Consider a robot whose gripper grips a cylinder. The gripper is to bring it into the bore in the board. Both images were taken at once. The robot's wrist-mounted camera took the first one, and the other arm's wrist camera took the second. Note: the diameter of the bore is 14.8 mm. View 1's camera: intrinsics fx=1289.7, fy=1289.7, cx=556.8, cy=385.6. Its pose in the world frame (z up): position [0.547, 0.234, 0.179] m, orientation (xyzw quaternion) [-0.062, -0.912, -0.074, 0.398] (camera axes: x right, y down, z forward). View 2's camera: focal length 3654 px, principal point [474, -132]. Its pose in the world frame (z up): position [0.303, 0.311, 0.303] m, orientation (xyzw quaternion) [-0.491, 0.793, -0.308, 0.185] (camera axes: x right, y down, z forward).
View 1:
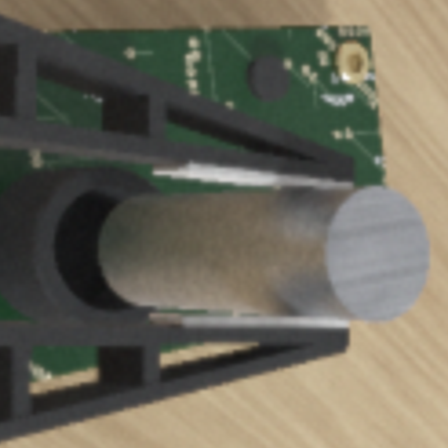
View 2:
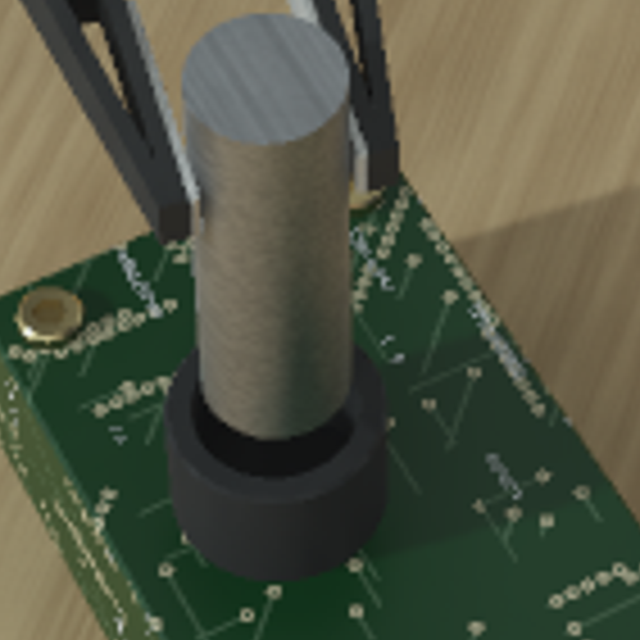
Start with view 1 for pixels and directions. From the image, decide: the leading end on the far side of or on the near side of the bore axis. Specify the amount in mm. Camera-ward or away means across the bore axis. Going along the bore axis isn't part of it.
Far side, 1.1 mm

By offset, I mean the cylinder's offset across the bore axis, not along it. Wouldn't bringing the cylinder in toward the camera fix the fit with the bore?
Yes

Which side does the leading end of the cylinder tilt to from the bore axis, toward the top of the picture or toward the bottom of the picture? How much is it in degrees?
0 degrees

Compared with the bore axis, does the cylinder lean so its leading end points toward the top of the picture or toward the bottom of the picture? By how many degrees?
0 degrees

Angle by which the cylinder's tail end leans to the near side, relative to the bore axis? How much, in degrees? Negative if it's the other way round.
-1
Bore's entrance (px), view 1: [113, 249]
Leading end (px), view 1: [150, 250]
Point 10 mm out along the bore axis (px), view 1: [157, 250]
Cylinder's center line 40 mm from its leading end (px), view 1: [373, 254]
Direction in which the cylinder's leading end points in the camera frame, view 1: [-0.75, -0.08, 0.66]
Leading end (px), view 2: [276, 374]
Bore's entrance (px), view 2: [275, 405]
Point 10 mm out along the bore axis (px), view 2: [271, 339]
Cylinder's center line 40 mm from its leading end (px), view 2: [265, 85]
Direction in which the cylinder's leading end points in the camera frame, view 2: [-0.02, 0.66, 0.75]
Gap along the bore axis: 6.4 mm
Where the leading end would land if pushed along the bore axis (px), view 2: [278, 416]
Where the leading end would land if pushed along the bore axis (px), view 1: [121, 250]
